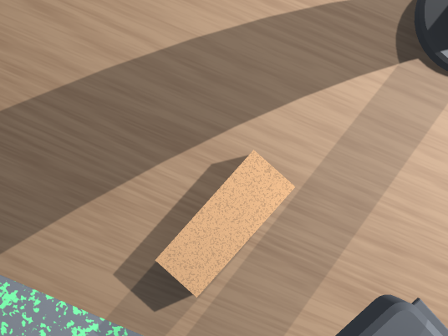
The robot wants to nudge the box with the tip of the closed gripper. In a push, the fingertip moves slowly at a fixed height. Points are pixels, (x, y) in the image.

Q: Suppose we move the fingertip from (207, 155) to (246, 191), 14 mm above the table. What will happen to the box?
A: It slides, and turns clockwise by about 20° (seen from above).
